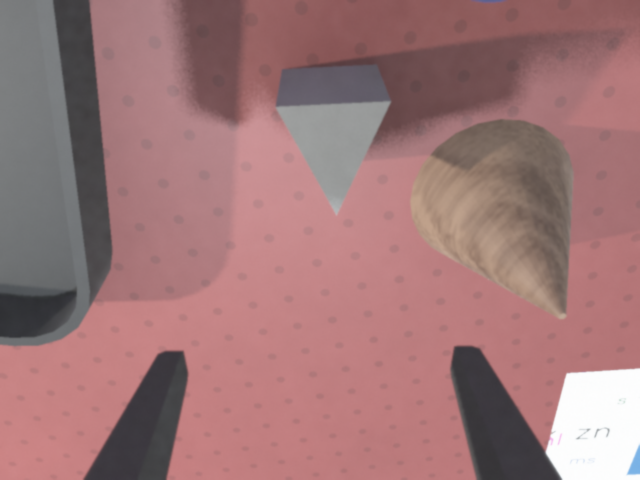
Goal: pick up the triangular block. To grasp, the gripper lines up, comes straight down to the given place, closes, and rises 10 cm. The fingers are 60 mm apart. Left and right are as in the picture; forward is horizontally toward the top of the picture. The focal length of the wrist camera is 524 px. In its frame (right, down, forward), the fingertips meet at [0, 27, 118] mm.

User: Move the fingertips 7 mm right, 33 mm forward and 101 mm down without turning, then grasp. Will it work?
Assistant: Yes.
